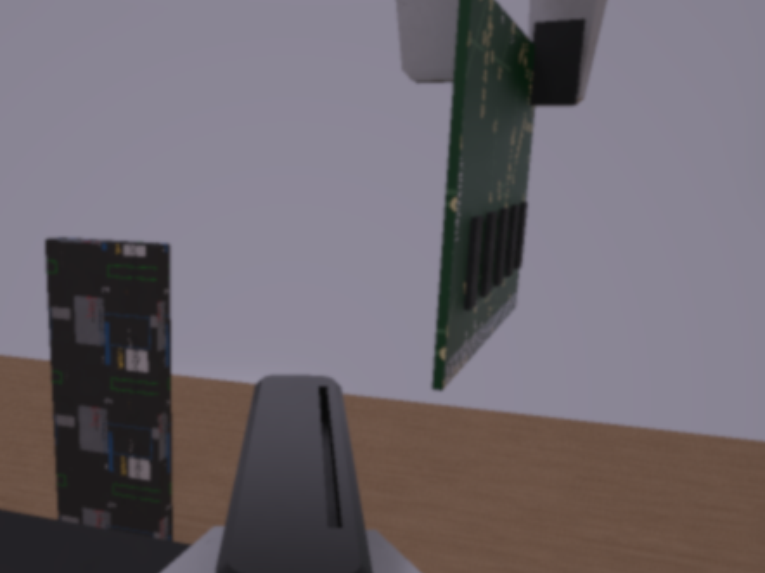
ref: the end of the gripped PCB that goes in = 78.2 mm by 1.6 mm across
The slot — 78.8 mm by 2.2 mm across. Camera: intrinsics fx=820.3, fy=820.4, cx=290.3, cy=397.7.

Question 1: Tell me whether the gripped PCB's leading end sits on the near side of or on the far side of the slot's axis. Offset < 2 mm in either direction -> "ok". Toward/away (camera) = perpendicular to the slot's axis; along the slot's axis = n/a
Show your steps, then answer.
Leading end at (483, 339), slot at (327, 439)
Gap along the axis ≈ 20.1 mm
Pushed straight in, it lands at (474, 441)
Its miss has a component of 7.6 px to the far side
Scale that way ≈ 1.68 px/mm
Offset = 7.6 / 1.68 = 4.5 mm
Answer: Far side

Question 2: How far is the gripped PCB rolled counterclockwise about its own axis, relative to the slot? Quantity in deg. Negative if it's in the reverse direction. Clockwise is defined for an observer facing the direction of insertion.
-21

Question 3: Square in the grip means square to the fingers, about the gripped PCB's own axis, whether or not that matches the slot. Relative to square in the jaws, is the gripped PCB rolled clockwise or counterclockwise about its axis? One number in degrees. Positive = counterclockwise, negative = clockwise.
11

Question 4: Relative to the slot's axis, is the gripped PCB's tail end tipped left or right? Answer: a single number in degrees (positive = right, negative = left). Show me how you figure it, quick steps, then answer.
Leading end at (483, 339)
50 mm back along its center line: (508, 50)
If it were straight, that would be at (508, 50)
The difference has a component of 0.0 px right
At about 6.05 px/mm, that's 0.0 / 6.05 = 0.0 mm
Its tail end leans asin(0.0 / 50) = 0° that way
Answer: 0

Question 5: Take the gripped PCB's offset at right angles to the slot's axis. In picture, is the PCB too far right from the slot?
Yes

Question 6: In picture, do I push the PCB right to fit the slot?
No

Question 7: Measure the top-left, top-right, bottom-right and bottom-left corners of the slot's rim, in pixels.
(318, 386), (327, 387), (342, 524), (327, 524)

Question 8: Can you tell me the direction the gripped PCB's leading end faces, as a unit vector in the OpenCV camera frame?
[-0.02, 0.96, 0.28]

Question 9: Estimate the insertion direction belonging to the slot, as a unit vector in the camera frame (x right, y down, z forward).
[-0.02, 0.96, 0.28]

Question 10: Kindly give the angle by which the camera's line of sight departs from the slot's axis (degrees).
71 degrees
